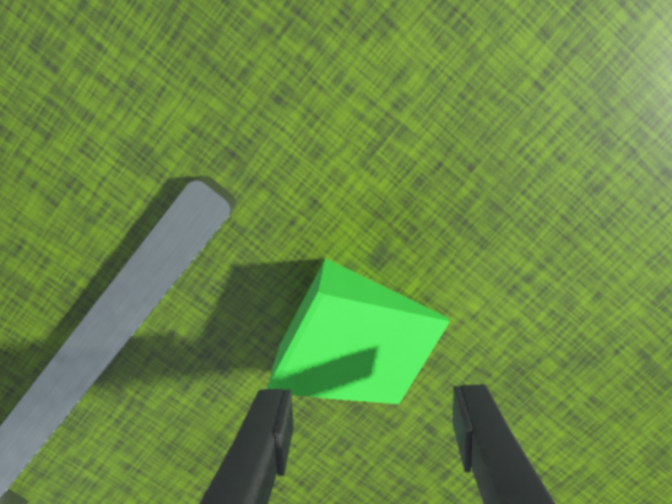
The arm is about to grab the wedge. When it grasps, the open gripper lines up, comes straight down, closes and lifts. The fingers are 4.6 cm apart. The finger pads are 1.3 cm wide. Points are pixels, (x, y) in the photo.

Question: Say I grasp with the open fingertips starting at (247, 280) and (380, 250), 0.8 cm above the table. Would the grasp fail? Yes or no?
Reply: Yes
